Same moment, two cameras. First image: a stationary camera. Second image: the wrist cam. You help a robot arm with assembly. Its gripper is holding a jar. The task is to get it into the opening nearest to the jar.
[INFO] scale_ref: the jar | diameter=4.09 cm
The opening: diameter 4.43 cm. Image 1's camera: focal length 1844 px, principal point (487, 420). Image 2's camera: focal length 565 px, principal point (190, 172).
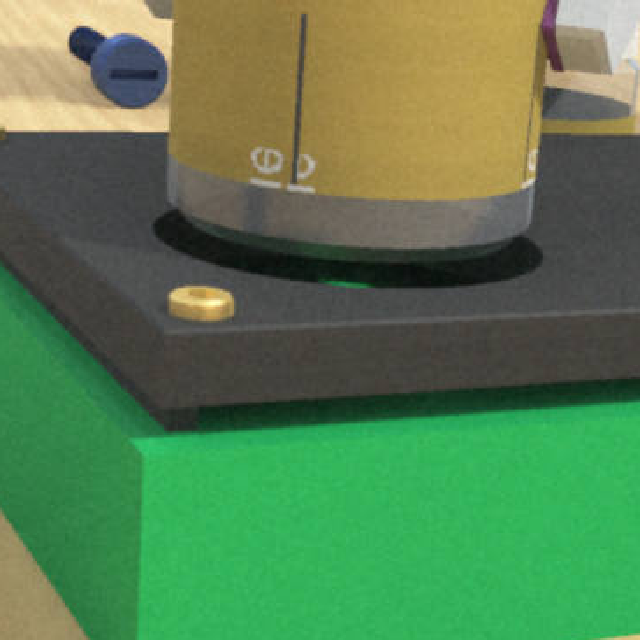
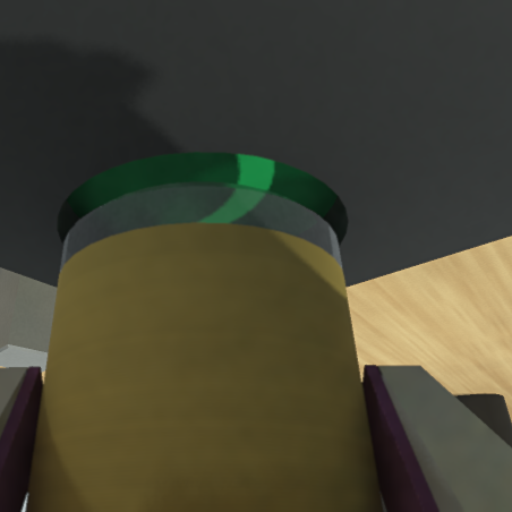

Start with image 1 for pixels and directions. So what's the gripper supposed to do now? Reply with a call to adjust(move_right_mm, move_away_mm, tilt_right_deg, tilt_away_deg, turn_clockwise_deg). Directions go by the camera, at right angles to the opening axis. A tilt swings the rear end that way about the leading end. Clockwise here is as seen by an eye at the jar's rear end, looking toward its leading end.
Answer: adjust(0.3, 0.1, 0, 0, 0)

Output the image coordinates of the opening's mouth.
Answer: (350, 238)

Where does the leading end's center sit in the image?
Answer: (348, 222)

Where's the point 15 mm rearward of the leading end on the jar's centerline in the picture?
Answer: (358, 90)

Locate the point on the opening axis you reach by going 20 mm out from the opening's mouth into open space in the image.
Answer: (362, 61)

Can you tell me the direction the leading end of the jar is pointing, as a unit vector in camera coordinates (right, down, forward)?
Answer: [-0.09, 0.95, 0.31]

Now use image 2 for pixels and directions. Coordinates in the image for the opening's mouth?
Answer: (201, 237)

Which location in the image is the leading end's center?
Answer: (200, 248)

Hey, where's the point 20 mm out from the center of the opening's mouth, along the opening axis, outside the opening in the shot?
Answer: (203, 369)

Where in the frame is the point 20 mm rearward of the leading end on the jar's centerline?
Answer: (201, 383)

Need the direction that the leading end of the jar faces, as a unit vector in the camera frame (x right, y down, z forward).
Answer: [0.00, -0.82, 0.57]

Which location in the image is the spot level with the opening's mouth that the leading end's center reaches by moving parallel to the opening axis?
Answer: (200, 237)

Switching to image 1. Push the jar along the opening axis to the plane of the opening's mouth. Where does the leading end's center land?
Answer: (347, 238)
